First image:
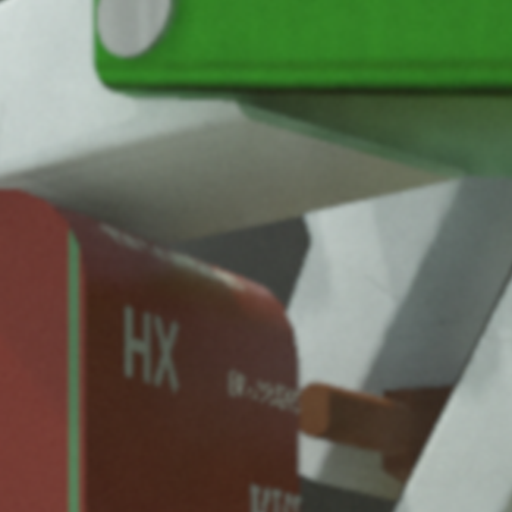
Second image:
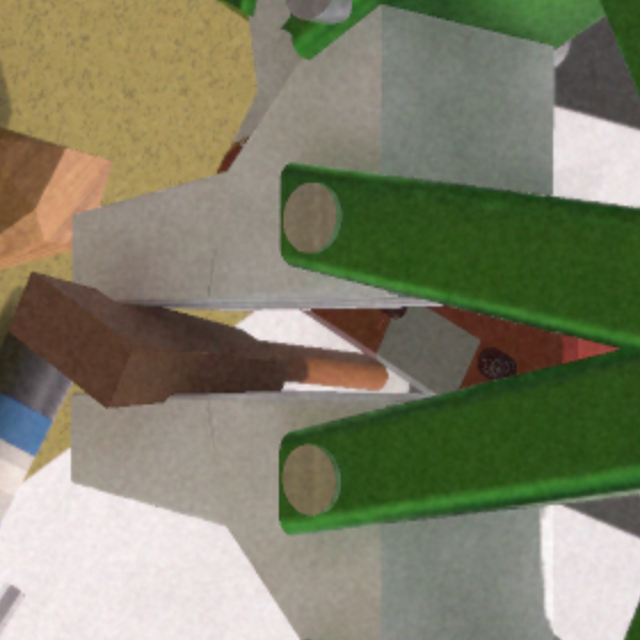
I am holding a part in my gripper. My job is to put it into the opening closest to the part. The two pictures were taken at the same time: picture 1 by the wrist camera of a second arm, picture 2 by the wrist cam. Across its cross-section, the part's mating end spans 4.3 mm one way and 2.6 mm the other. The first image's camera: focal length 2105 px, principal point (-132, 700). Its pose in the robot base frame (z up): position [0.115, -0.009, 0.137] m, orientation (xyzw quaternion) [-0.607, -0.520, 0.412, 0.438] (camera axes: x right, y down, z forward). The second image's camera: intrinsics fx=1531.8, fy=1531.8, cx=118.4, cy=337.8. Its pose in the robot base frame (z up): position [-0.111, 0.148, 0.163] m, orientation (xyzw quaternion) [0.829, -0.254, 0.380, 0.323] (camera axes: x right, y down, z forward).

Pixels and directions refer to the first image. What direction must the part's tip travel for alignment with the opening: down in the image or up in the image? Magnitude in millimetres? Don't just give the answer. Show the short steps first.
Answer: Tip at (313, 409), opening at (183, 397)
Gap along the axis ≈ 22.2 mm
Pushed straight in, it lands at (182, 370)
Its miss has a component of 25.5 px up in the image
Scale that way ≈ 15.51 px/mm
Offset = 25.5 / 15.51 = 1.6 mm
Answer: 1.6 mm down
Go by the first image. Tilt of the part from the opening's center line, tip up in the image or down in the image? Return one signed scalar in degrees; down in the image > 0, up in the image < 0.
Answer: 1
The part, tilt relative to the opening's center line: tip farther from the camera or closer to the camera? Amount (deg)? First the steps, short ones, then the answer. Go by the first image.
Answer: Tip at (313, 409)
20 mm back along its center line: (421, 435)
If it were straight, that would be at (407, 437)
The difference has a component of 13.2 px closer to the camera
At about 11.66 px/mm, that's 13.2 / 11.66 = 1.1 mm
Its back end leans asin(1.1 / 20) = 3° that way, so its tip points farther from the camera
Answer: 3 degrees farther
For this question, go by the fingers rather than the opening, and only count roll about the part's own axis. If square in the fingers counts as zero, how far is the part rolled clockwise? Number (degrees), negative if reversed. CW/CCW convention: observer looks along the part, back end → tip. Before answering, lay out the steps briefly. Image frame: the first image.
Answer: Across its tip, its midline runs from (312, 437) to (313, 381)
Square in the fingers, that would run from (301, 435) to (325, 383)
So it's rolled about 27° clockwise
Answer: 27
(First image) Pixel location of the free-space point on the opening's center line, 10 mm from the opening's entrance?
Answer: (247, 414)
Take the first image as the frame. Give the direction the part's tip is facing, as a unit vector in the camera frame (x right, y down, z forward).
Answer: [-0.61, 0.00, -0.79]
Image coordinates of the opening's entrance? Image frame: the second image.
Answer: (496, 366)
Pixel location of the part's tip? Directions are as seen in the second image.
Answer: (370, 372)
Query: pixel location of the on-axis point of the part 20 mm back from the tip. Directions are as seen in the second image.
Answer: (222, 355)
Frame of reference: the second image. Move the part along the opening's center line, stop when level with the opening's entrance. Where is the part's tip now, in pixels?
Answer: (509, 375)
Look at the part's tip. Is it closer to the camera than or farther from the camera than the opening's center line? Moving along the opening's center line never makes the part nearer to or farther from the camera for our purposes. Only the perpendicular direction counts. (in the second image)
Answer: closer
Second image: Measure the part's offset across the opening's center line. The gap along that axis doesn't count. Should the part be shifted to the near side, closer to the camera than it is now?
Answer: No
